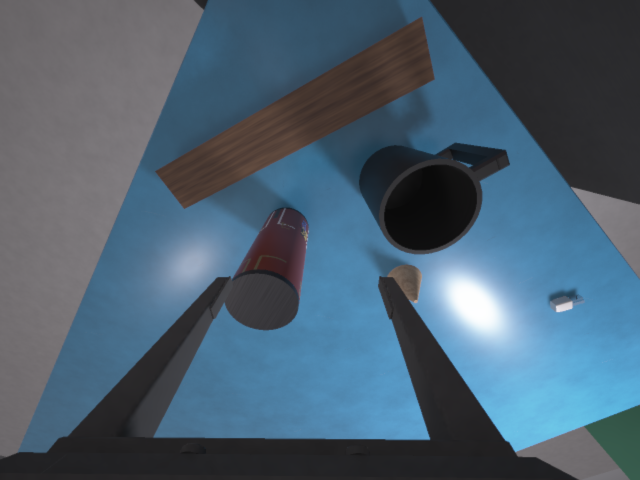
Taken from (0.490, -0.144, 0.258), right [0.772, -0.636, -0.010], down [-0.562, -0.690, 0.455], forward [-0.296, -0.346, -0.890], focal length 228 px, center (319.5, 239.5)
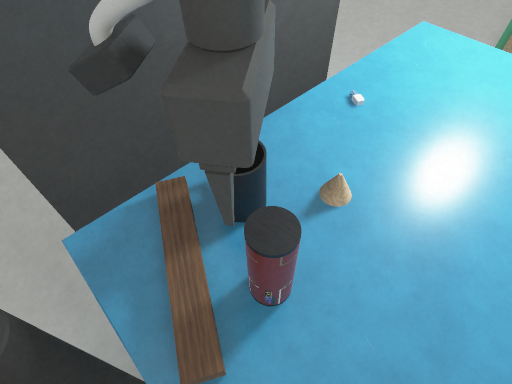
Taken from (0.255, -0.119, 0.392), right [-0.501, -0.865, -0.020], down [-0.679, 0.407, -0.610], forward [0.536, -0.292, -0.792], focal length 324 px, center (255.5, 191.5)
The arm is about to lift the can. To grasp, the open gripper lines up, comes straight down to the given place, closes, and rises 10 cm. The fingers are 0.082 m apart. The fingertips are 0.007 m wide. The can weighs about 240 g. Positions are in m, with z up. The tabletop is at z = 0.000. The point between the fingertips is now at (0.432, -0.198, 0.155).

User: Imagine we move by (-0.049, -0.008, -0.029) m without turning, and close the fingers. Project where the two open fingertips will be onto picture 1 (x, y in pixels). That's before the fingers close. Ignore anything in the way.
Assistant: (210, 296) and (320, 297)

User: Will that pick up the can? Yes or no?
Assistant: Yes
